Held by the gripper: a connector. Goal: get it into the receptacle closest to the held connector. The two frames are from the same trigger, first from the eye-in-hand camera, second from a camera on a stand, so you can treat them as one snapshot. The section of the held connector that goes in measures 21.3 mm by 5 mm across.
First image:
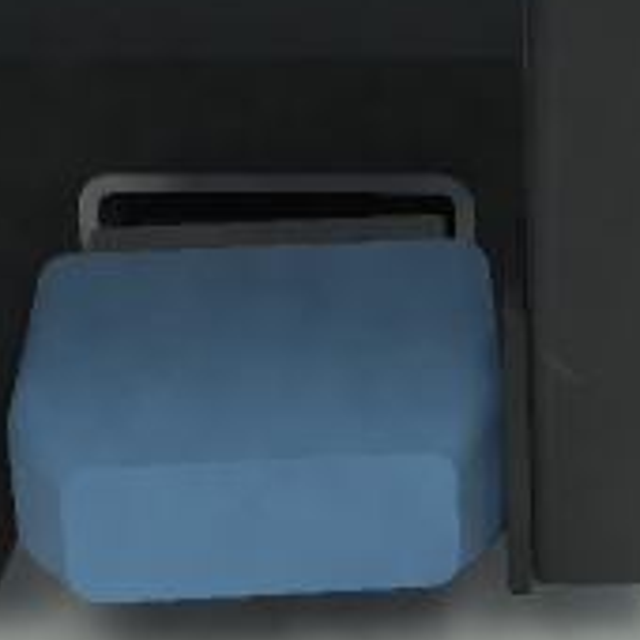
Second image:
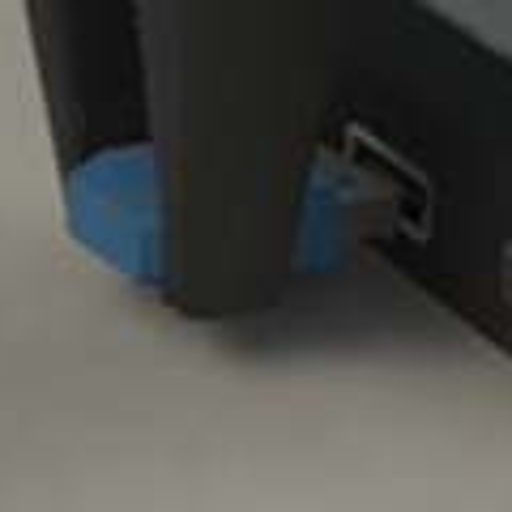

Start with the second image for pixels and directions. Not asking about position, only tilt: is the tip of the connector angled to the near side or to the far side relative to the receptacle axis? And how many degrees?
far side, 6°
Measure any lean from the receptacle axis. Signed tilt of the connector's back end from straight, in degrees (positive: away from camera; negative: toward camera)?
-6°
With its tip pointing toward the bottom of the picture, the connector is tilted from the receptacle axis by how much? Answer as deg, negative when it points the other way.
-2
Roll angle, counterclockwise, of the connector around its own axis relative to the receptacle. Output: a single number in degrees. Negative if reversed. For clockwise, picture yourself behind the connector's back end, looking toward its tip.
0
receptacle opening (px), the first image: [277, 235]
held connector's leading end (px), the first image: [269, 258]
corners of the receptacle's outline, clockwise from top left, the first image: [96, 192], [454, 192], [457, 278], [103, 278]
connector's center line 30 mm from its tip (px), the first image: [263, 492]
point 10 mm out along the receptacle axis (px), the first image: [258, 302]
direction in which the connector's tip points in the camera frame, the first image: [-0.09, -0.43, 0.90]
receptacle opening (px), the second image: [387, 182]
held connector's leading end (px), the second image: [357, 184]
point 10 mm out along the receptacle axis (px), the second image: [310, 192]
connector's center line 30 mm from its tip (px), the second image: [130, 222]
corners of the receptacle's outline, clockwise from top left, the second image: [352, 131], [427, 186], [425, 234], [350, 178]
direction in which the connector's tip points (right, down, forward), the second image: [0.91, -0.23, 0.35]
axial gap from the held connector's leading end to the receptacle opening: 3.9 mm
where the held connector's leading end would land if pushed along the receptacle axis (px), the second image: [387, 180]
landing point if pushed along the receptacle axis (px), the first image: [277, 232]
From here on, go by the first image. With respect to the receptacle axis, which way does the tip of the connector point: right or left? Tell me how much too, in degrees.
left, 6°
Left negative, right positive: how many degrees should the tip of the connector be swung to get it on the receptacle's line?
6°
